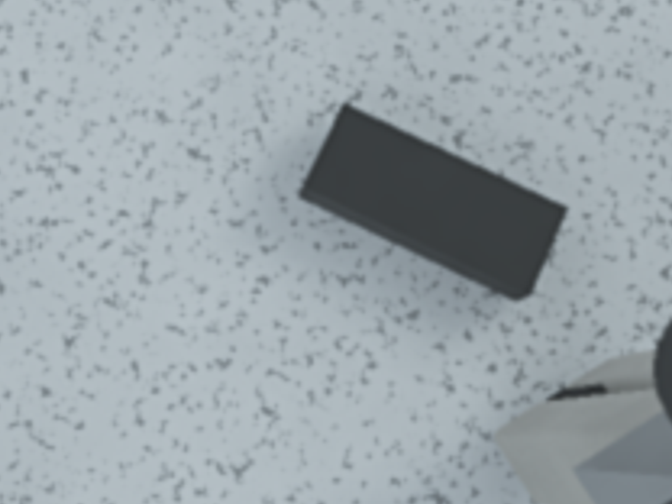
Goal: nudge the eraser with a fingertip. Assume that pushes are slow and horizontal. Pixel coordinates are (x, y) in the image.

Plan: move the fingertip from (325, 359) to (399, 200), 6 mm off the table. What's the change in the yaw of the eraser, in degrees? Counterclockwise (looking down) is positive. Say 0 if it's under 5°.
-33
